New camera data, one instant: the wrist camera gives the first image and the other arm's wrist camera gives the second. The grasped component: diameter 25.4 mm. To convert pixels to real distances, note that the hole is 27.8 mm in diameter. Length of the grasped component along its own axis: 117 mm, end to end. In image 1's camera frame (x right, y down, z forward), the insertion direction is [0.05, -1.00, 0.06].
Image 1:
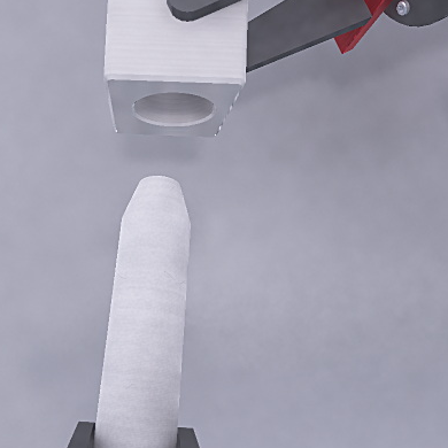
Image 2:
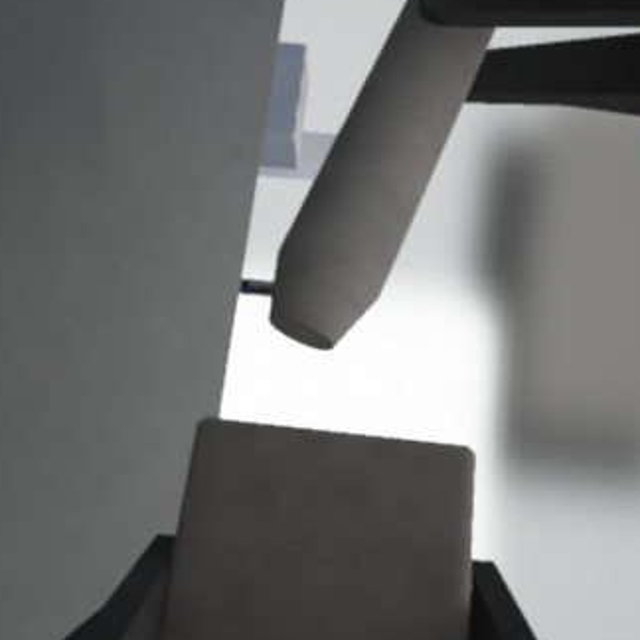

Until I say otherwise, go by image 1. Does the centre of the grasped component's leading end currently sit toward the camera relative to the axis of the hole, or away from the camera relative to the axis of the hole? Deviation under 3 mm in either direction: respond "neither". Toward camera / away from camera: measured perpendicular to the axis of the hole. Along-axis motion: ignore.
away

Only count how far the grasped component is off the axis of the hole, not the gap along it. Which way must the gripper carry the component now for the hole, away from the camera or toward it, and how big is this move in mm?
Toward the camera, 13.5 mm.

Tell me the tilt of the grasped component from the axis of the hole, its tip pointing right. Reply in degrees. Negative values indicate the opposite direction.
2

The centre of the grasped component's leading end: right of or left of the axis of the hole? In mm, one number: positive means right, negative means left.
-3.8

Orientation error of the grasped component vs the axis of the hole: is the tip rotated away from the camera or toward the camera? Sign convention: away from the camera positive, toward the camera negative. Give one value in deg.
16
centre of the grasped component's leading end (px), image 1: (159, 186)
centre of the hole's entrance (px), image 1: (173, 111)
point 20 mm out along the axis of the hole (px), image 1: (170, 167)
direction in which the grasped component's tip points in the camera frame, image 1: [0.11, -0.94, 0.33]
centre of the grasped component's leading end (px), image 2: (300, 333)
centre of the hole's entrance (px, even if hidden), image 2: (349, 448)
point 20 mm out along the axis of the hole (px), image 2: (359, 352)
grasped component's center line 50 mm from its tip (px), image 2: (383, 157)
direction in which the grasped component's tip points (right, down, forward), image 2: [-0.40, 0.84, -0.37]
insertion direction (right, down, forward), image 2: [-0.13, 0.92, -0.38]
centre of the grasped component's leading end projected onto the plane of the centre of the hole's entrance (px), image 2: (284, 443)
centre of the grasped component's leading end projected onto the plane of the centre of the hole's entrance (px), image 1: (162, 125)

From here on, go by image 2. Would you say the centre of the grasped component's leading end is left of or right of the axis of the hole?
left

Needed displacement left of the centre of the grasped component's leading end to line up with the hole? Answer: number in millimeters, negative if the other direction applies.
-13.1

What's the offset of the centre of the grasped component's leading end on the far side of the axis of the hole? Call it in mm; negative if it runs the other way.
5.0

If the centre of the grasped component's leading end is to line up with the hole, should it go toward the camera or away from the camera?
toward

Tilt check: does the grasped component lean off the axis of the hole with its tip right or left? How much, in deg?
left, 16°
